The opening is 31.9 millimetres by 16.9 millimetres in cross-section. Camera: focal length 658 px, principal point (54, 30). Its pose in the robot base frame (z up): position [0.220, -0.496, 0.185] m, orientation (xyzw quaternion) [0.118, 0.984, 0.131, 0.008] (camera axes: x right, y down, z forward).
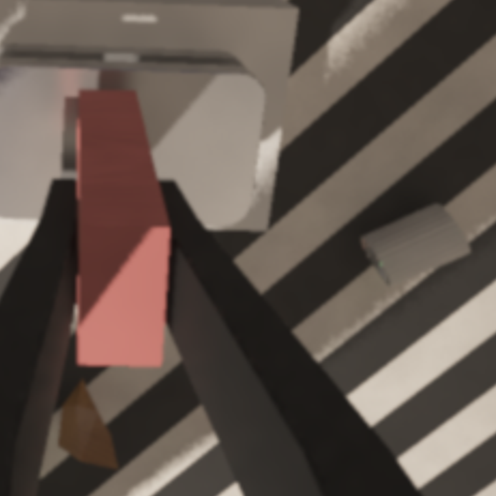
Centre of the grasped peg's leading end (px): (105, 140)
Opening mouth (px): (89, 146)
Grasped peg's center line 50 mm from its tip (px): (116, 240)
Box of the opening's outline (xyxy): [59, 96, 121, 194]
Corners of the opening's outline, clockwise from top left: (64, 96), (121, 98), (114, 194), (59, 192)
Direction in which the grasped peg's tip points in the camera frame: [0.03, -0.28, 0.96]
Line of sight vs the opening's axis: 25°
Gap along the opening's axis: 7.1 mm
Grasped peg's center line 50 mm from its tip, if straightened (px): (126, 236)
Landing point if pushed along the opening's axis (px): (103, 130)
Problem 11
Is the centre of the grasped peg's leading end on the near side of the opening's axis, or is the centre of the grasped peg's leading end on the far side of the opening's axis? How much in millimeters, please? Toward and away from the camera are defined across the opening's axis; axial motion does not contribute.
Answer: Near side, 4.4 mm
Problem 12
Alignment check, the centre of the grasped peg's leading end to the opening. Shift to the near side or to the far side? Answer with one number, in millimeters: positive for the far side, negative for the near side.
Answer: 4.4
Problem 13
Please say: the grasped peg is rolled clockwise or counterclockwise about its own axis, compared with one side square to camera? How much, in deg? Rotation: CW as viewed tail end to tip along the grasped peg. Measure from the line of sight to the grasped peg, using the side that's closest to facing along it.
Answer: Clockwise, 7°
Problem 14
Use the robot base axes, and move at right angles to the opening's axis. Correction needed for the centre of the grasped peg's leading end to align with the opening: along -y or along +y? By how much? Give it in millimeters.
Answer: +y, 4.2 mm
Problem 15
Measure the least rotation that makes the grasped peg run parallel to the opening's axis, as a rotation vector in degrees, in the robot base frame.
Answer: [1, -3, 0]
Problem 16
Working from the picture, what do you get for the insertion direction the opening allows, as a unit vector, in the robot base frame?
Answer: [0.00, 0.00, -1.00]
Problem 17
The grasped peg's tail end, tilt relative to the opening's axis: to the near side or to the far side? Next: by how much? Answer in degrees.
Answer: Far side, 1°
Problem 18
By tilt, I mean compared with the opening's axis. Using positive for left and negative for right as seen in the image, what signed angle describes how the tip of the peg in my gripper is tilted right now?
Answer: -3°
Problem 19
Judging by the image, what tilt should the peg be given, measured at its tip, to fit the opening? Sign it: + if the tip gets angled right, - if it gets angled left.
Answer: -3°
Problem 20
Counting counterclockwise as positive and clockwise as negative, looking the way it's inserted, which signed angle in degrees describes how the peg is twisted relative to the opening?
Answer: 2°
